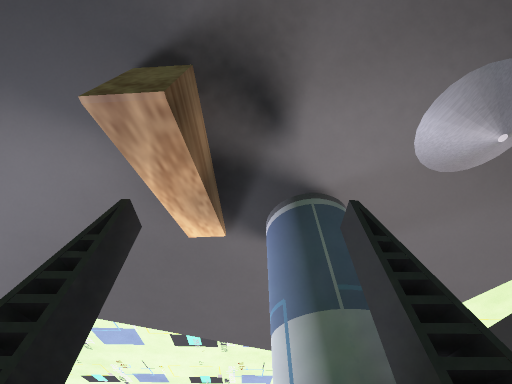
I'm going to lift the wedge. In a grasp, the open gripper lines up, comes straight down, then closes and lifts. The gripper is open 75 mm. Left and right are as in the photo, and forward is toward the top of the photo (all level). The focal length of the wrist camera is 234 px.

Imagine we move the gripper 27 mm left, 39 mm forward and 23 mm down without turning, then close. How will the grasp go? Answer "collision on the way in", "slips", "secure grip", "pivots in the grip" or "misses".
secure grip

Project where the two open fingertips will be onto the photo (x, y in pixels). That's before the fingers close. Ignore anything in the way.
[46, 81] and [271, 82]

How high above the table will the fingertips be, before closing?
20 mm

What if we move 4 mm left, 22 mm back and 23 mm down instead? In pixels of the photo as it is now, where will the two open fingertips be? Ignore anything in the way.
[161, 213] and [312, 214]
